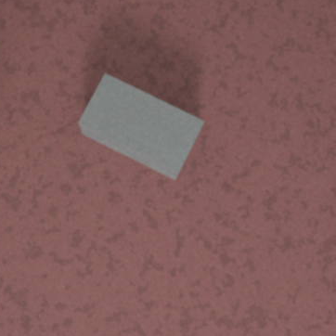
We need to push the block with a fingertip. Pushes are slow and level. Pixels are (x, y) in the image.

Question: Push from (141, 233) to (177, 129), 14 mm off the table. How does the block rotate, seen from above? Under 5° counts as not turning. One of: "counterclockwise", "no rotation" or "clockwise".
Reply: counterclockwise
